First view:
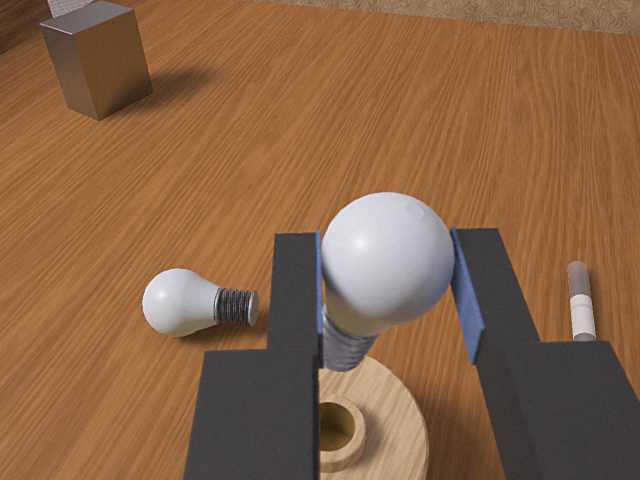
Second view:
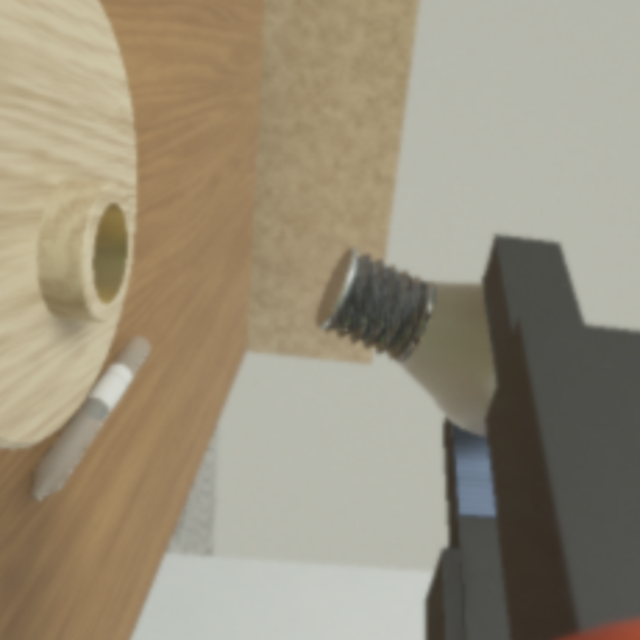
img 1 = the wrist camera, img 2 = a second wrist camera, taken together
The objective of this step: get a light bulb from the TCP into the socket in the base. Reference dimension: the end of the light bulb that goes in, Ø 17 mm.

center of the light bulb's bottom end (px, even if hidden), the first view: (334, 347)
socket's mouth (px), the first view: (327, 425)
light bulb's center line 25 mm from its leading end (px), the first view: (368, 289)
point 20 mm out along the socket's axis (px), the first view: (327, 389)
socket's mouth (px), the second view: (111, 254)
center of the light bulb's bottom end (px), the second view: (333, 287)
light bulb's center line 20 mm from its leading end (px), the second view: (427, 327)
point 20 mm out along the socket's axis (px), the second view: (228, 267)
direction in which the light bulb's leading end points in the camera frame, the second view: [-0.87, -0.37, -0.31]
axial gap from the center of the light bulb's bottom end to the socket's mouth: 38.7 mm
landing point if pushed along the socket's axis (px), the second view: (114, 261)
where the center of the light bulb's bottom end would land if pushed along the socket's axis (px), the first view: (335, 423)
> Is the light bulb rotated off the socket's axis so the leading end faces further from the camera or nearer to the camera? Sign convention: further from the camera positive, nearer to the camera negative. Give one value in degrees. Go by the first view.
1
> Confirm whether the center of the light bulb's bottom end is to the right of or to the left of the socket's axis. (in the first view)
right
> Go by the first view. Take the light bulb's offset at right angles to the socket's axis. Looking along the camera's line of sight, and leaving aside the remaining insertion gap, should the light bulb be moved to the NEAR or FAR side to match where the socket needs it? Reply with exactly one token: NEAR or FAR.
NEAR
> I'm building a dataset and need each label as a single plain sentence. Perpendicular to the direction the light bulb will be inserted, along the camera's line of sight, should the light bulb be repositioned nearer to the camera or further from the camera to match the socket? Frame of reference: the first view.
It should be repositioned nearer to the camera.
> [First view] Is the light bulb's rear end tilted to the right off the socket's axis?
yes
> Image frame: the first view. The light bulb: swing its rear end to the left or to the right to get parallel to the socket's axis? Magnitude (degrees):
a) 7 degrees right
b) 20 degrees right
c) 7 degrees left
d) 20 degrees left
d
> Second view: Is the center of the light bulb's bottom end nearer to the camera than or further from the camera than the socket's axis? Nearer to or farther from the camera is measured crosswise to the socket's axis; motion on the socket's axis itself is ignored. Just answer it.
further
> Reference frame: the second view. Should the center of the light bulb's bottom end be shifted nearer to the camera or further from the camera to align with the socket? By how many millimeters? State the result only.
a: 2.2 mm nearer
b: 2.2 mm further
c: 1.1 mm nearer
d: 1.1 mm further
a
